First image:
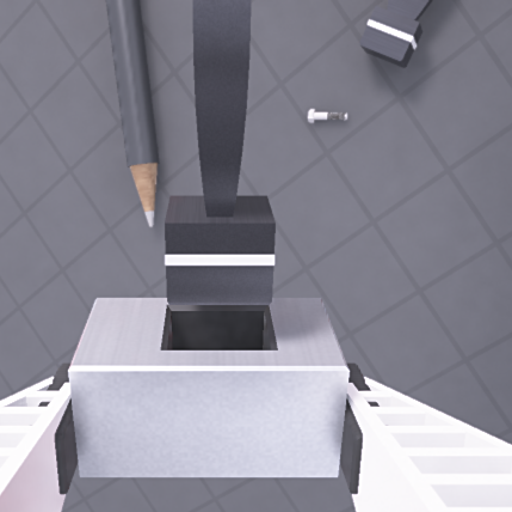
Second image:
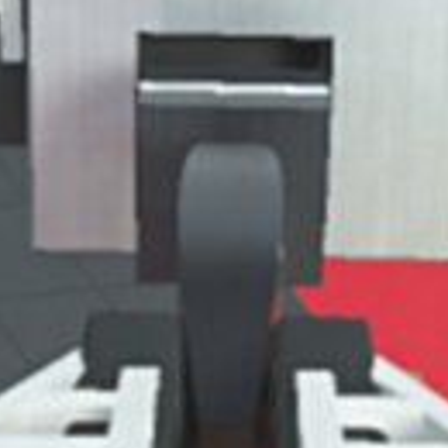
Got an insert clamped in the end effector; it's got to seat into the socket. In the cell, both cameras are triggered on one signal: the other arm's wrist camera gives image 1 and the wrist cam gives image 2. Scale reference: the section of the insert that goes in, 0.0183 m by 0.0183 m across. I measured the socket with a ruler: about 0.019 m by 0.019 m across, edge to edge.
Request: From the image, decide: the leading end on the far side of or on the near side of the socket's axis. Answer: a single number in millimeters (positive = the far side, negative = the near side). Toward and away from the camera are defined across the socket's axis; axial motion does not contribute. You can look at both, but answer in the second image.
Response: 0.0
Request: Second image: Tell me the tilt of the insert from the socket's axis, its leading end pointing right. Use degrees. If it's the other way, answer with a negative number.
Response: 0.0
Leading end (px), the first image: (218, 286)
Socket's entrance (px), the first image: (218, 325)
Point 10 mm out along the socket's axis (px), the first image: (218, 276)
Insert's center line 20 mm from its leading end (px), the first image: (219, 178)
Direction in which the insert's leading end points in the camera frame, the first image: [0.00, 0.89, 0.46]
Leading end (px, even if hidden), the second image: (232, 152)
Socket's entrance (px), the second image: (233, 129)
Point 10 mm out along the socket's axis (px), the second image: (232, 158)
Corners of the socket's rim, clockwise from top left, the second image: (144, 41), (325, 45), (318, 215), (143, 211)
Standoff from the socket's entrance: 8.0 mm
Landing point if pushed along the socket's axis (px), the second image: (233, 129)
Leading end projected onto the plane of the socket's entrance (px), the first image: (218, 325)
